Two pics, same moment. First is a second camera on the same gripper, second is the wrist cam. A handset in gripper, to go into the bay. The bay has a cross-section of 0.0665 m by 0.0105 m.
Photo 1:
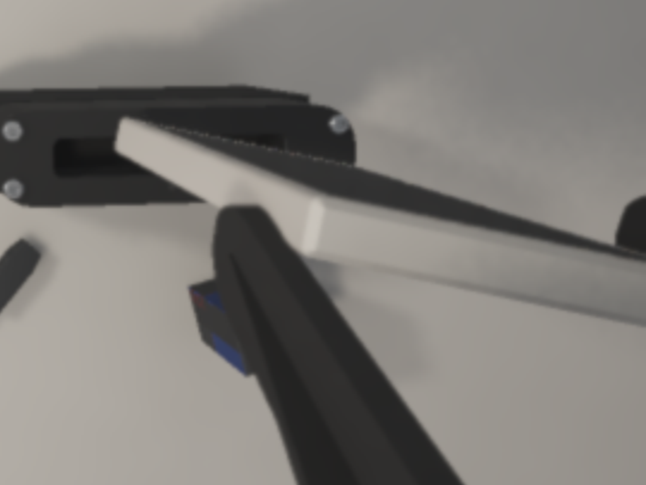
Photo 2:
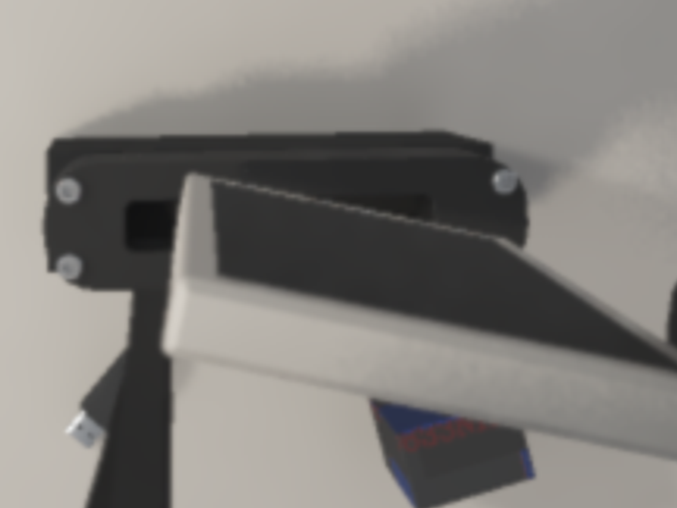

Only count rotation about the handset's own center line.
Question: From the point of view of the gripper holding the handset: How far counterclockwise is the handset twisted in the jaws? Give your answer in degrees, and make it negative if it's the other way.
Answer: -13.2
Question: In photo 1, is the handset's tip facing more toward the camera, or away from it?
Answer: away
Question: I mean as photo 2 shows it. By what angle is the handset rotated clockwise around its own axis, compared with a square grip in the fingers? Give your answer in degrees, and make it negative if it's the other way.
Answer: 13.2
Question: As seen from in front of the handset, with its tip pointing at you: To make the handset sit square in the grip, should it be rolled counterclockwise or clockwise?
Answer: clockwise
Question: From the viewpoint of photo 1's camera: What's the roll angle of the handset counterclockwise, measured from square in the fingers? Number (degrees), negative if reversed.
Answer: -13.2
